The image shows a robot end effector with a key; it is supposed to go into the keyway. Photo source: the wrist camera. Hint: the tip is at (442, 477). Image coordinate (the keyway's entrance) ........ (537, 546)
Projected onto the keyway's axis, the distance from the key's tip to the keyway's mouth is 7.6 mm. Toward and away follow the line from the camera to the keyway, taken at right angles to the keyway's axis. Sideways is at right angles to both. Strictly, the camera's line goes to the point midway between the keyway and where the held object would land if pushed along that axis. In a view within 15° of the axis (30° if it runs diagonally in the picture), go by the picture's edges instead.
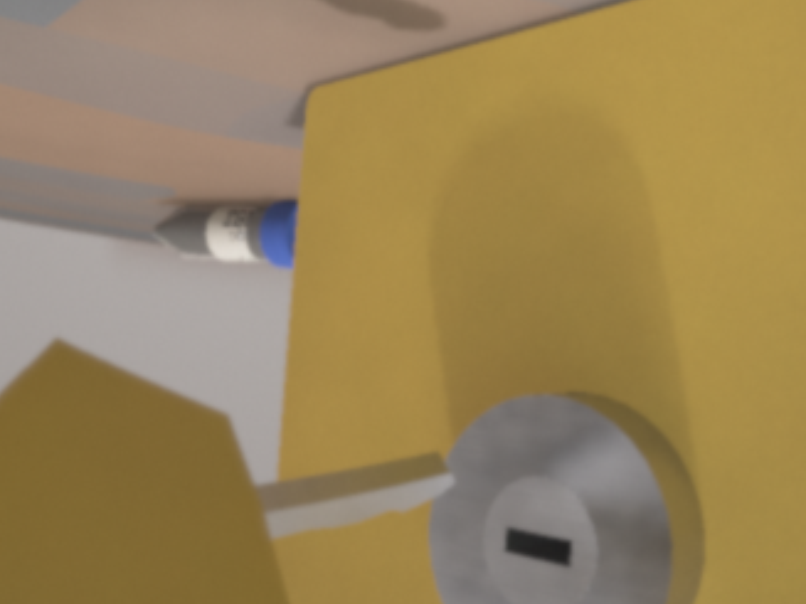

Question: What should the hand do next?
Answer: Swing the key's rear end 6° toward the top of the picture, pivoting on its tip. Twist it 39° clockwise, as seen from its rear end. Move the key 0.8 cm toward the bottom of the picture and 0.3 cm nearer to the camera. Then guide it straight in.
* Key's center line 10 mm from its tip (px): (359, 497)
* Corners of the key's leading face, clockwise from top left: (429, 473), (443, 460), (455, 482), (440, 494)
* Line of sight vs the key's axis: 45°
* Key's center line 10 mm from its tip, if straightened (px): (355, 485)
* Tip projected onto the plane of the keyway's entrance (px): (499, 471)
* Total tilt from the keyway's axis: 6°
